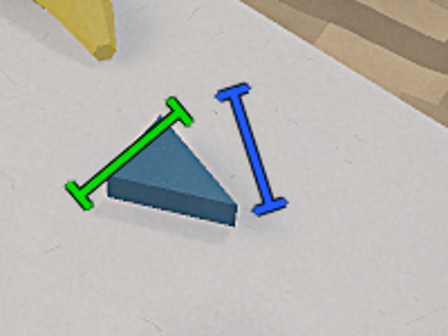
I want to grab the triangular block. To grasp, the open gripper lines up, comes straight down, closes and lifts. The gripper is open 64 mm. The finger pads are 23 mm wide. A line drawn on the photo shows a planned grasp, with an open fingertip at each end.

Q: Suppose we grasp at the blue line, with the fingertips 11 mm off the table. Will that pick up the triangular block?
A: No
